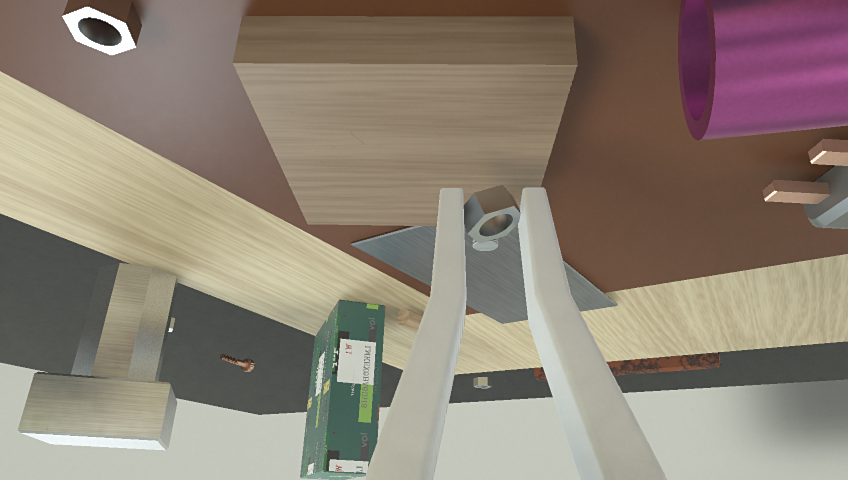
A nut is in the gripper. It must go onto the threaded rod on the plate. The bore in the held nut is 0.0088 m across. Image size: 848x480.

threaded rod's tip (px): (485, 246)
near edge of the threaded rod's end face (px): (485, 241)
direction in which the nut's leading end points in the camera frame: [-0.34, -0.80, 0.49]
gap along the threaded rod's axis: 4 mm
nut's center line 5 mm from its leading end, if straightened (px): (485, 221)
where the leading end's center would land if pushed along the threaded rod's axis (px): (485, 190)
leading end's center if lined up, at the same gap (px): (485, 258)

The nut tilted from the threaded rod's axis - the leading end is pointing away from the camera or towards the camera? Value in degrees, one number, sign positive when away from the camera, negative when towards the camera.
5.2

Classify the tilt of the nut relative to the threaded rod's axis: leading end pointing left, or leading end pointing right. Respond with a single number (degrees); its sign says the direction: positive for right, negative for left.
-22.0

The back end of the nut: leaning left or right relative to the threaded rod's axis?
right

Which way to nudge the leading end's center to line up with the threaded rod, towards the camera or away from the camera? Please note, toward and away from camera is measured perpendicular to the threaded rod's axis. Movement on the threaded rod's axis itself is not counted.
away

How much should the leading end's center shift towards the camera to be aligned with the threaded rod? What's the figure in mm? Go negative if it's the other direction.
-35
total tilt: 22.6°
